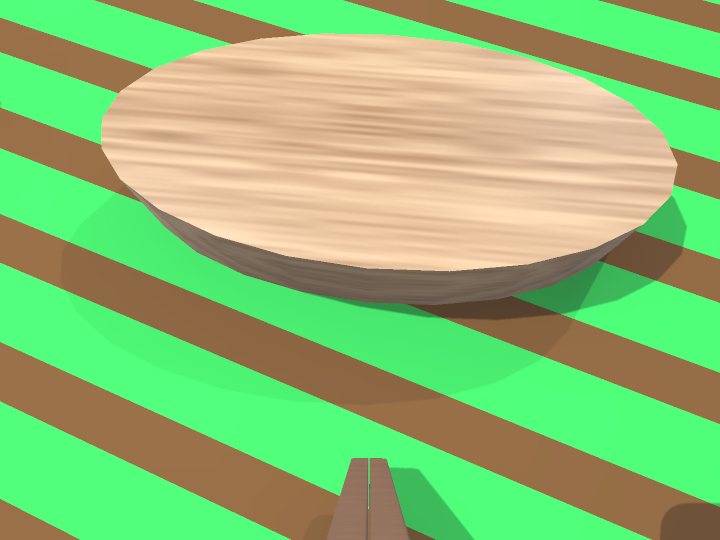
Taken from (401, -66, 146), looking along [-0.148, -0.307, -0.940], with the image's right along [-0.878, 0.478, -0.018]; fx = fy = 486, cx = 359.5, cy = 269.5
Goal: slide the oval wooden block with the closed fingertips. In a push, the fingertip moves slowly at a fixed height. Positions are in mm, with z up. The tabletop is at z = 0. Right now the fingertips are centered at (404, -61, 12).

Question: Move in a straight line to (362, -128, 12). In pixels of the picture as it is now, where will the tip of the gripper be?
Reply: (381, 194)

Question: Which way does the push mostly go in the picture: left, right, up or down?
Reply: up

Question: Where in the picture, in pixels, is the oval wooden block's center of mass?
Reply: (379, 170)

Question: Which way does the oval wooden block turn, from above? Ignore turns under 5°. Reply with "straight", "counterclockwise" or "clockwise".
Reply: straight

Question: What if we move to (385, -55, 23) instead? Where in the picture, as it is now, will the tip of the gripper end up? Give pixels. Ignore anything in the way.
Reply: (449, 453)

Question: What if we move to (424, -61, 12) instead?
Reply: (296, 510)

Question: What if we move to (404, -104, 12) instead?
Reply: (296, 325)
